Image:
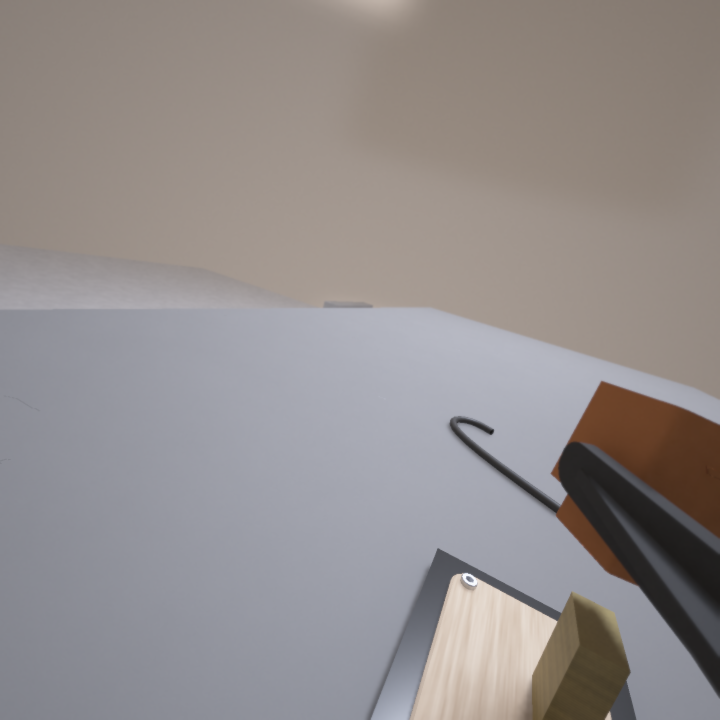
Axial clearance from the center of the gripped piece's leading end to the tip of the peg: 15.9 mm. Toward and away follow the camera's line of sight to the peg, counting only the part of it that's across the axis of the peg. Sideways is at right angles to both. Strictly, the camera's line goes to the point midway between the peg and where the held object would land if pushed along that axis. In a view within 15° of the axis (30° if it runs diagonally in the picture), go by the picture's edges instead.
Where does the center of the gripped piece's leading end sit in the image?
(604, 552)
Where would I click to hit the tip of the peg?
(598, 627)
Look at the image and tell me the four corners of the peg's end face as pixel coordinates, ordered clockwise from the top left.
(572, 591), (614, 612), (630, 672), (579, 644)
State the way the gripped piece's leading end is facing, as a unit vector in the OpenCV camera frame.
[-0.41, 0.90, 0.12]
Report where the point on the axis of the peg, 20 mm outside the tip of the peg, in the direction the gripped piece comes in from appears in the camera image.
(634, 555)
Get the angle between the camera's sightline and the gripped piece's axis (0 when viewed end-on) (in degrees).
76°
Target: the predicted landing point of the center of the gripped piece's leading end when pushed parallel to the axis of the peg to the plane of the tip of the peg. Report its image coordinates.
(578, 606)
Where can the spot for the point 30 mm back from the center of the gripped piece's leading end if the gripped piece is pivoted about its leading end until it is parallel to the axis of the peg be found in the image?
(659, 437)
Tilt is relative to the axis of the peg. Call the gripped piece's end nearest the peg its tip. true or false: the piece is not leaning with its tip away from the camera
true
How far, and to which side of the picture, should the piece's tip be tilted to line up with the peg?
3° to the right
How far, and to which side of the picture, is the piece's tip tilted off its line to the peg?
3° to the left
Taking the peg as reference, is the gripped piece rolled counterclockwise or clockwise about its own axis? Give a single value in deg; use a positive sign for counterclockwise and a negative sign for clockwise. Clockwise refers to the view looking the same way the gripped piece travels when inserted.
23
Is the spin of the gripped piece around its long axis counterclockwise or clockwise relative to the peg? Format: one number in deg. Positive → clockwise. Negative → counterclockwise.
-23
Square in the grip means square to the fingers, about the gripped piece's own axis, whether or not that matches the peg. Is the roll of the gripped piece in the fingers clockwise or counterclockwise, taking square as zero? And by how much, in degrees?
clockwise, 1°
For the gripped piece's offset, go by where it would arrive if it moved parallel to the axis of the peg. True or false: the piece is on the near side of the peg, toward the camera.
False
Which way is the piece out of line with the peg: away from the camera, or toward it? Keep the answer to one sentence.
It is out of line away from the camera.
